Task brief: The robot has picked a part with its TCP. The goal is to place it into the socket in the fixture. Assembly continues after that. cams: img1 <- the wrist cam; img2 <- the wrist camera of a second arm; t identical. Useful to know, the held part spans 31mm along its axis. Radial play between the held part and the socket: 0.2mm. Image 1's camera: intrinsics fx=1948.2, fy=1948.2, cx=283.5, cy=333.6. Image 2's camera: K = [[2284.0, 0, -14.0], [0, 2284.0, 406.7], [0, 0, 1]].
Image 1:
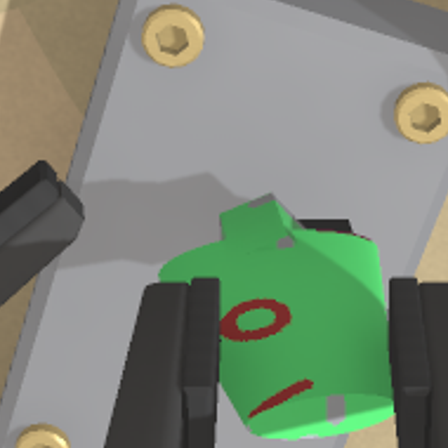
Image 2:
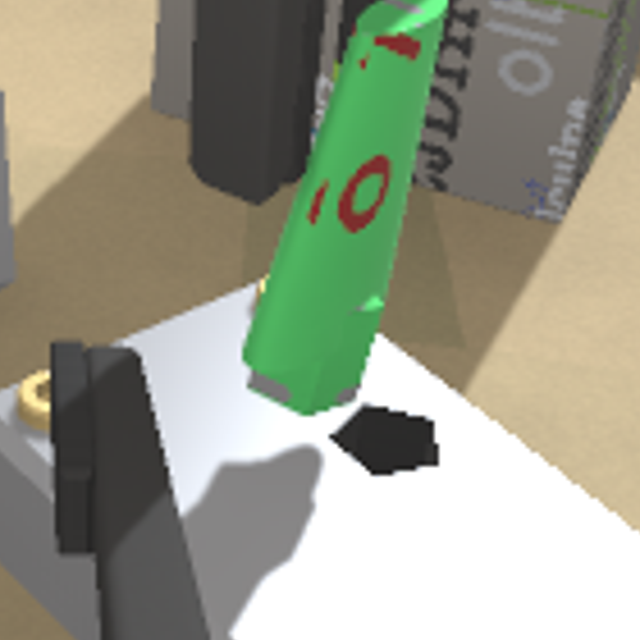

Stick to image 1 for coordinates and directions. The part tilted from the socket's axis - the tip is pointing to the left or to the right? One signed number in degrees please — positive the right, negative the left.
-11
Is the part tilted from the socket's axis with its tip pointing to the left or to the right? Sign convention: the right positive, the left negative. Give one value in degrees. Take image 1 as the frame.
-11
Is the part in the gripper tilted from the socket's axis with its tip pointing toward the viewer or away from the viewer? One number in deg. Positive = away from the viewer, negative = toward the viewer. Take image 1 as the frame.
-2
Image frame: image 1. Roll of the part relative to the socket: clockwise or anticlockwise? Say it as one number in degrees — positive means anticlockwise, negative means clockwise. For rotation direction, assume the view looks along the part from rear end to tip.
20
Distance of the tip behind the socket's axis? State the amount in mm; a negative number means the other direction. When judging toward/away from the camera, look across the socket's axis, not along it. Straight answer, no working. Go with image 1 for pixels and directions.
-5.5
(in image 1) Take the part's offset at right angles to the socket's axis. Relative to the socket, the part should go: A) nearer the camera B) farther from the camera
B
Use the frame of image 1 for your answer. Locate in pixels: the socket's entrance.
(319,254)
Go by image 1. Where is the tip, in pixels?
(258,232)
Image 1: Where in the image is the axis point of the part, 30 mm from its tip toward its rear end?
(319,406)
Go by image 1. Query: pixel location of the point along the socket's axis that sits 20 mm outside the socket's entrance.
(320,357)
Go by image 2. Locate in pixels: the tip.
(298,387)
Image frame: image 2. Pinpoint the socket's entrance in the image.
(388,440)
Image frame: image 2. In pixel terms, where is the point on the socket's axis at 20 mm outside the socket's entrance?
(424,236)
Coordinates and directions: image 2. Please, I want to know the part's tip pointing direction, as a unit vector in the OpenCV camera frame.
[-0.16, 0.83, 0.53]
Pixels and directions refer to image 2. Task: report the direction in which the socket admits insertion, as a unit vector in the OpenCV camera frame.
[-0.02, 0.77, 0.64]
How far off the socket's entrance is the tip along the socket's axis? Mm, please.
6.3 mm
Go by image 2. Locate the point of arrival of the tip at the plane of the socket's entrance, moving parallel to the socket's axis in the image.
(289,448)
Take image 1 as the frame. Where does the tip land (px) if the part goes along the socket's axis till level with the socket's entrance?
(259,203)
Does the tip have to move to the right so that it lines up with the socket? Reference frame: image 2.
Yes
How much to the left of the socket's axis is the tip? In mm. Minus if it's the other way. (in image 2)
7.6
